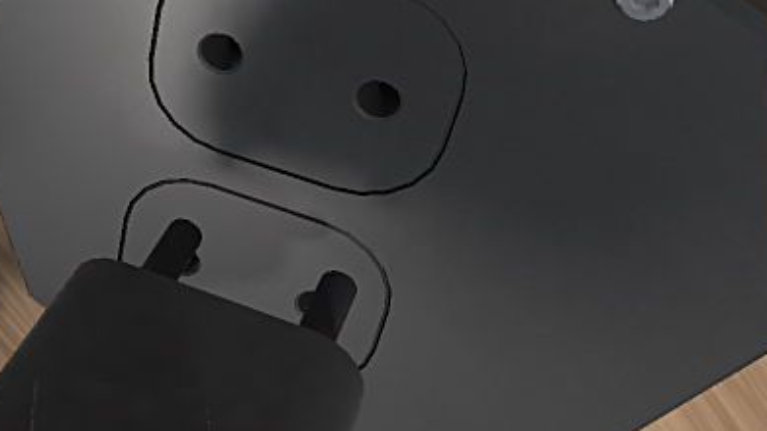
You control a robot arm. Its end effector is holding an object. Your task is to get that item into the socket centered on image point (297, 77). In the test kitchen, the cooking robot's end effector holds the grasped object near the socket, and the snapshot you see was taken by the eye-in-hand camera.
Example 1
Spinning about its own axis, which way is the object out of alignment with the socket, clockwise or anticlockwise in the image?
It's out anticlockwise.
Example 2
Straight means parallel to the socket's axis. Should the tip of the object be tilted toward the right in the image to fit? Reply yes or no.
no
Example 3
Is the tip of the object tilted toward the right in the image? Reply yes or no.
yes
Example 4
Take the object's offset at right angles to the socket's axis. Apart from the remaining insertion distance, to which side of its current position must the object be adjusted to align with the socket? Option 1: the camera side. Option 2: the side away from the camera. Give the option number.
1
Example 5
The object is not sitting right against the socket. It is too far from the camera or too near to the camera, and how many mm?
Too far from the camera, by 18.5 mm.
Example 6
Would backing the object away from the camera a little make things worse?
Yes
